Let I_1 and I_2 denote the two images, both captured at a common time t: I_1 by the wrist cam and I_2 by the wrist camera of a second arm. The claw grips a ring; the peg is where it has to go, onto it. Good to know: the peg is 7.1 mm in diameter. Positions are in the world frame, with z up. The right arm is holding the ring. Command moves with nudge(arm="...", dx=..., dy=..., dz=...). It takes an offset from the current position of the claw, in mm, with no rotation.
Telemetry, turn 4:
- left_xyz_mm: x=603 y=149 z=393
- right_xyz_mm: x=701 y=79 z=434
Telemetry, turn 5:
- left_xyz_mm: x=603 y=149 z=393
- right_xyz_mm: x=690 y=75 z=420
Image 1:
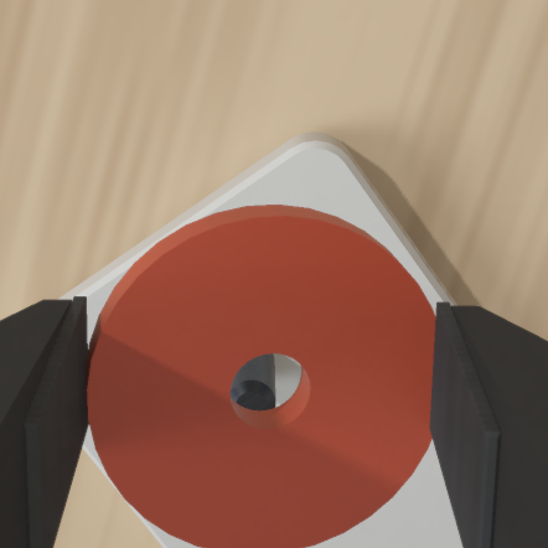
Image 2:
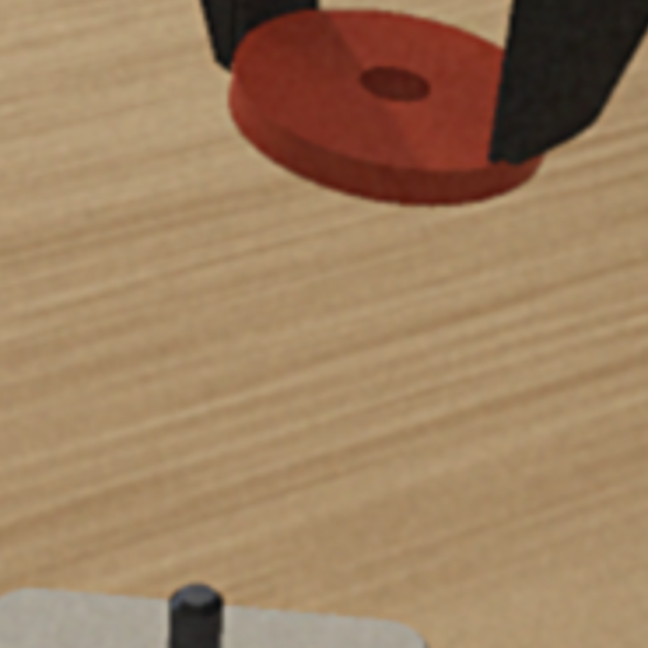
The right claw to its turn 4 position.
nudge(arm="right", dx=11, dy=4, dz=14)
